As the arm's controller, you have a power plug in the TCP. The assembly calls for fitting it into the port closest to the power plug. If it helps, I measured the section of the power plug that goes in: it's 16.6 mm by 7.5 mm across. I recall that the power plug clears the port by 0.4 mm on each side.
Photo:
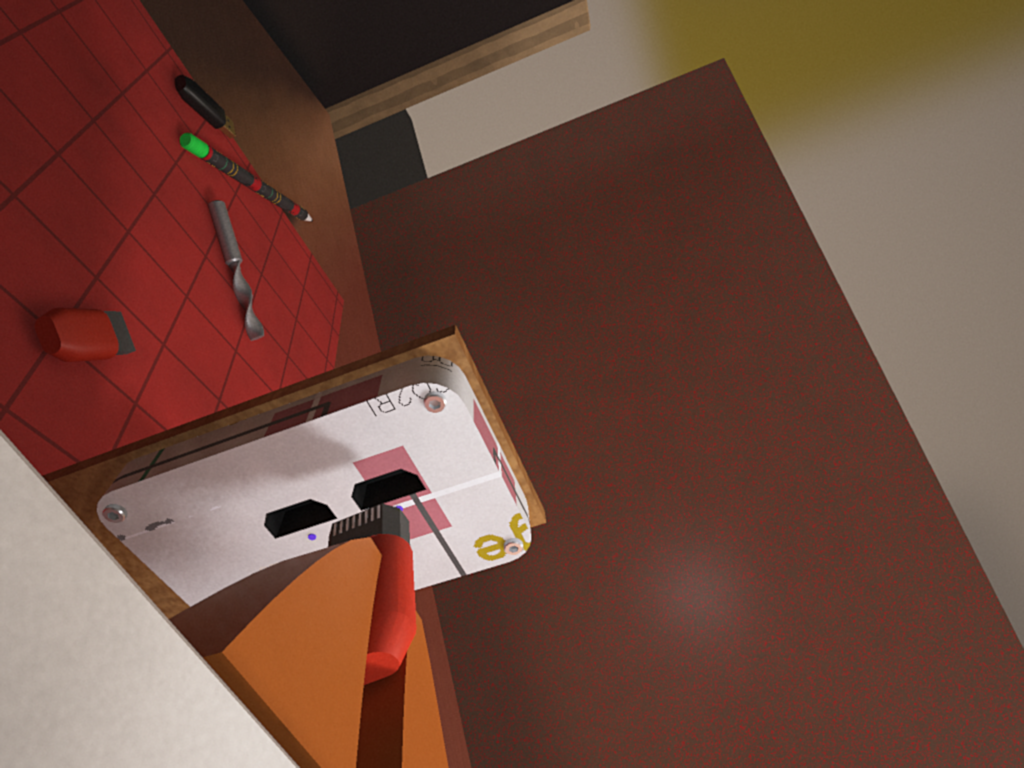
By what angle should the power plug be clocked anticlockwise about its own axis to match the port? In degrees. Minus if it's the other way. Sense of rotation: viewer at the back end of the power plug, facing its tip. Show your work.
Across its tip, its midline runs from [330, 537] to [401, 509]
Matched to the port, that would run from [330, 537] to [401, 509]
So it's rolled about 0°
So: 0
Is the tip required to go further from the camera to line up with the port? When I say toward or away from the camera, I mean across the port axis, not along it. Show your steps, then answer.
Tip at [365, 523], port at [385, 488]
Gap along the axis ≈ 14.7 mm
Pushed straight in, it lands at [375, 477]
Its miss has a component of 9.1 px nearer to the camera
Scale that way ≈ 3.21 px/mm
Offset = 9.1 / 3.21 = 2.8 mm
So: yes
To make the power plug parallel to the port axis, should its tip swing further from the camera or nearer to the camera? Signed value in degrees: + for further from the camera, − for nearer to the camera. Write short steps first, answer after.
Tip at [365, 523]
10 mm back along its center line: [364, 560]
If it were straight, that would be at [358, 559]
The difference has a component of 0.2 px further from the camera
At about 3.44 px/mm, that's 0.2 / 3.44 = 0.1 mm
Its back end leans asin(0.1 / 10) = 1° that way, so its tip points nearer to the camera
So: 1
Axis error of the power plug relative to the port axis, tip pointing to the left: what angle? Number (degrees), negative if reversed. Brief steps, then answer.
Tip at [365, 523]
10 mm back along its center line: [364, 560]
If it were straight, that would be at [358, 559]
The difference has a component of 6.0 px to the right
At about 5.1 px/mm, that's 6.0 / 5.1 = 1.2 mm
Its back end leans asin(1.2 / 10) = 7° that way, so its tip points to the left
So: 7
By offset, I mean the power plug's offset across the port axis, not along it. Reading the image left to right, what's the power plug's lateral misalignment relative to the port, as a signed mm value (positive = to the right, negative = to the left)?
-2.9 mm
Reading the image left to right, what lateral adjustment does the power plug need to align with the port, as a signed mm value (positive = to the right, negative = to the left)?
+2.9 mm
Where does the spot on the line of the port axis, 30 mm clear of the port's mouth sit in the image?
[367, 592]
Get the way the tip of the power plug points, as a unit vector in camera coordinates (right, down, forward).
[-0.17, -0.57, 0.81]
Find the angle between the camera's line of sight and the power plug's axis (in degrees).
47
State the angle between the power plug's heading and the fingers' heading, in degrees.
13
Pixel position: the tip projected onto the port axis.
[377, 534]
